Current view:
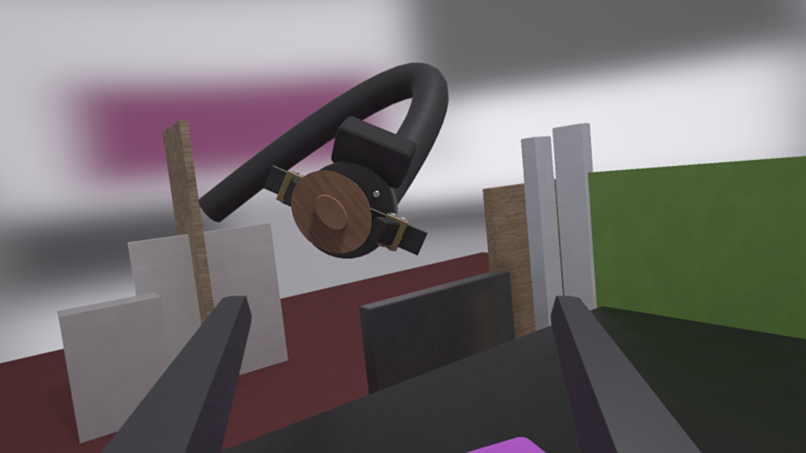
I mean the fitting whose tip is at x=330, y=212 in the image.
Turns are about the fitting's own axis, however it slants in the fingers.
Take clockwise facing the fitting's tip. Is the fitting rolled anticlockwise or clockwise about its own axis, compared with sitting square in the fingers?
clockwise
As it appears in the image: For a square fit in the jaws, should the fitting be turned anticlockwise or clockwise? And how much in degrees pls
anticlockwise, 27.1 deg
